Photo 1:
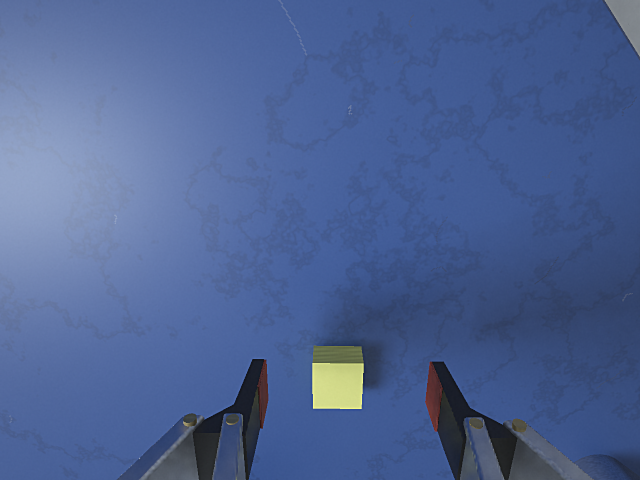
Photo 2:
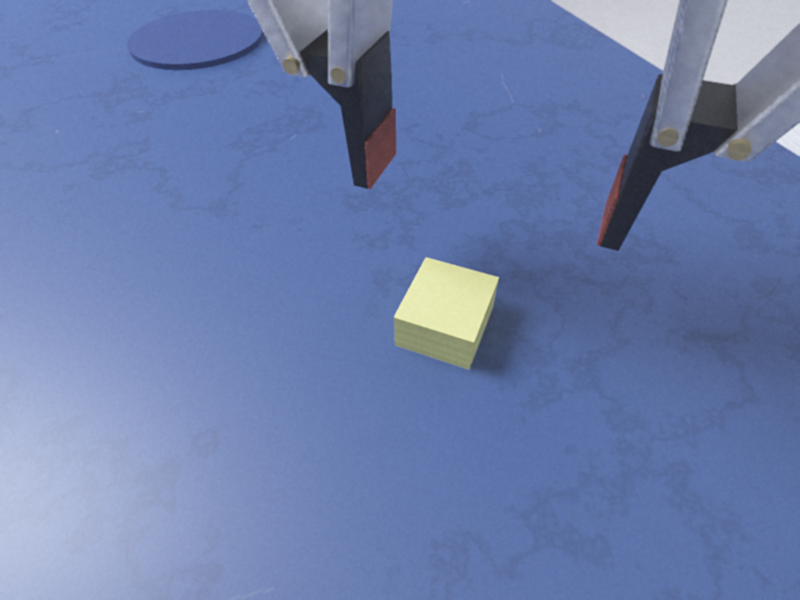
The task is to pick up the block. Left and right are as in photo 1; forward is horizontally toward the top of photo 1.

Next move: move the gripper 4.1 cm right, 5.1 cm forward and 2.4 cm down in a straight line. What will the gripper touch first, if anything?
Nothing
